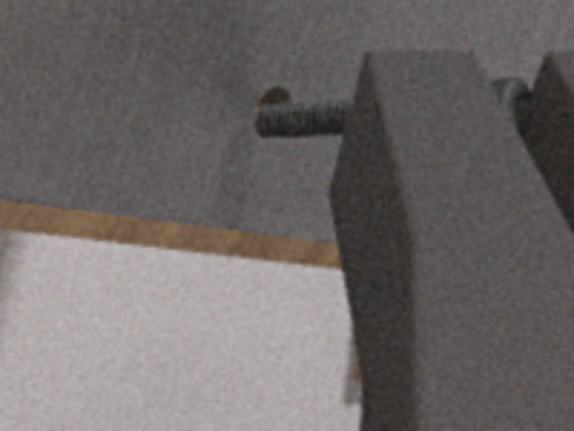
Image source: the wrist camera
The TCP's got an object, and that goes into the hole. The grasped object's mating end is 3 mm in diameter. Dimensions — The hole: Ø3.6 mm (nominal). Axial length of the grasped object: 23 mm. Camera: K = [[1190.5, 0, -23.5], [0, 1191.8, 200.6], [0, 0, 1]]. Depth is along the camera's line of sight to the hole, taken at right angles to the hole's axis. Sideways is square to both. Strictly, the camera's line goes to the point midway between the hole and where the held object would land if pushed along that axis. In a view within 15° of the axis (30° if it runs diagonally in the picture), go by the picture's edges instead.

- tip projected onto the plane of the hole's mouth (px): (251, 113)

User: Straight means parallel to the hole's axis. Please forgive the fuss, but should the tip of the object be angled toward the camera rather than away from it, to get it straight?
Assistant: No

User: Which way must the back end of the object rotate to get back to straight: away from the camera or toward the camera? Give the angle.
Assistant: Toward the camera, 8.3°

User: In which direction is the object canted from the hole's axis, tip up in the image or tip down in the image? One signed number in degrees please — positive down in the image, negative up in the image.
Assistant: +31.1

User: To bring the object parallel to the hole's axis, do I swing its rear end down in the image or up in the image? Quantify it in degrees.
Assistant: down, 31.1°
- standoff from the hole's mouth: 2.0 mm

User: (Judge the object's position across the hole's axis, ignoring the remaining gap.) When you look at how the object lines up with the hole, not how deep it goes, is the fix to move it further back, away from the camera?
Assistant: Yes

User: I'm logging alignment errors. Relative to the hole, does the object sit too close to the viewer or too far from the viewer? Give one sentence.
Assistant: It sits too close to the viewer.
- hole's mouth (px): (273, 105)
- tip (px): (262, 122)
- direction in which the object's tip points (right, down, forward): [-0.65, -0.01, 0.76]
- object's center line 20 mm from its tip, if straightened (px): (403, 225)
